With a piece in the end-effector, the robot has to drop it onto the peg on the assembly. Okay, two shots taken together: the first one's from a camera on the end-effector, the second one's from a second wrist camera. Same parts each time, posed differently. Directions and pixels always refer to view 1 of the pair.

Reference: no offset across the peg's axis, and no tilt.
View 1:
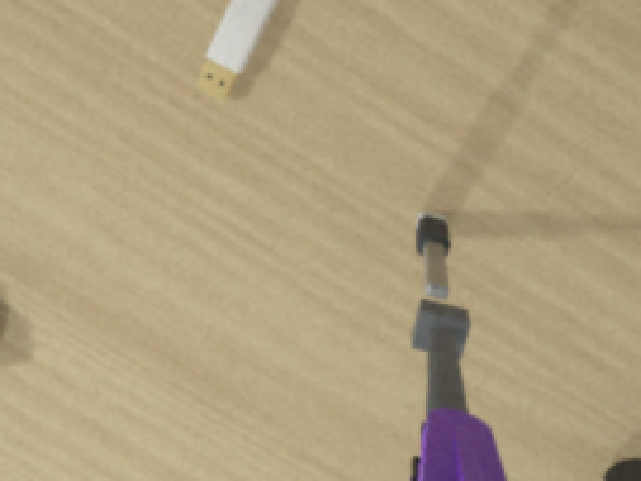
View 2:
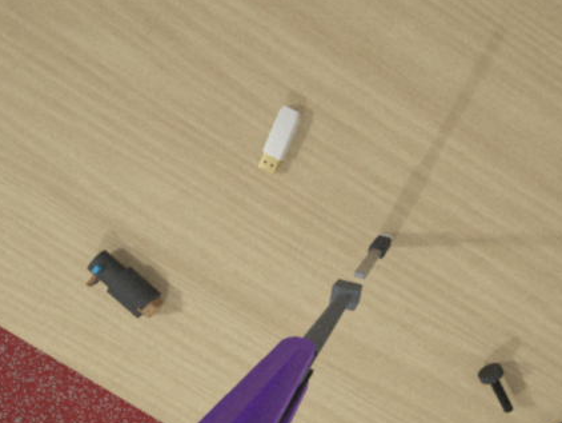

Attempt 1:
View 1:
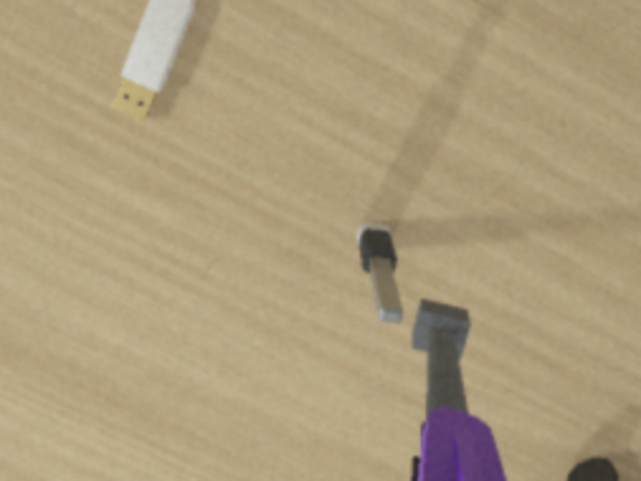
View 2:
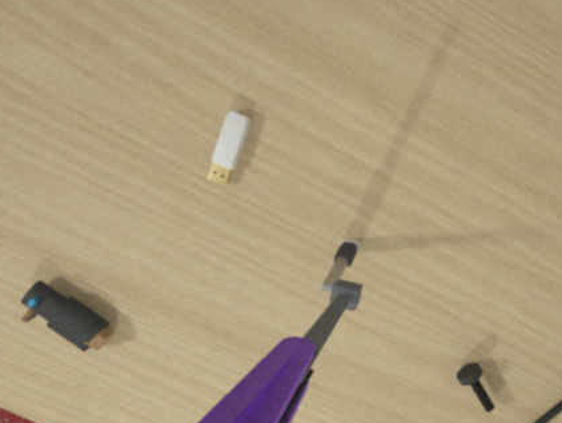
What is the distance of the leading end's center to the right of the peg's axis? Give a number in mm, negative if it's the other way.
+12.2

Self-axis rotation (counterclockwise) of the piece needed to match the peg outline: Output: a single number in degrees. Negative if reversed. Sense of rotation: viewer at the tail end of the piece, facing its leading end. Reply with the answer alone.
+3

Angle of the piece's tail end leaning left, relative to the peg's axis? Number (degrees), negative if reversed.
+5
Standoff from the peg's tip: 9.0 mm

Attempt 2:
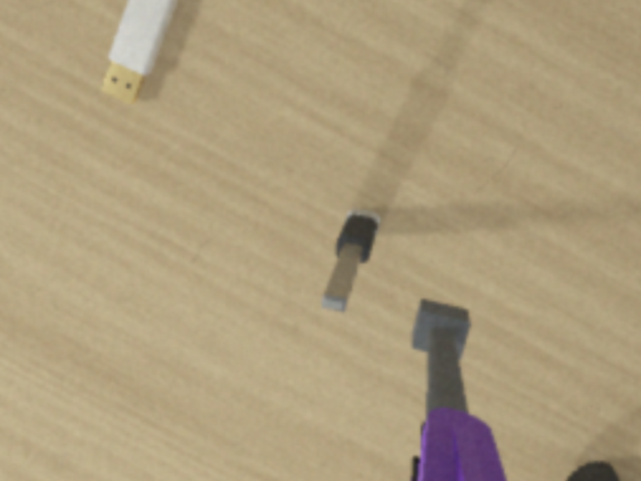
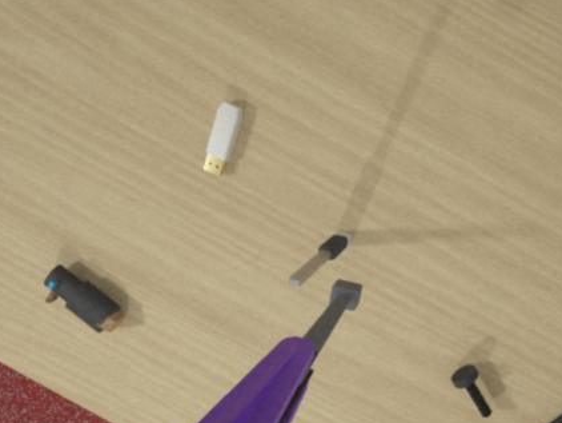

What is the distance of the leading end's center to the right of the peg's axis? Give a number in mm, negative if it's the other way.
+28.5

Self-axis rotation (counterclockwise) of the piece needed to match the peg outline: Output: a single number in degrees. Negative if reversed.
+4

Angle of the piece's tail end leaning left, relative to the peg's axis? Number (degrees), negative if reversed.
-2
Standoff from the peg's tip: 0.5 mm
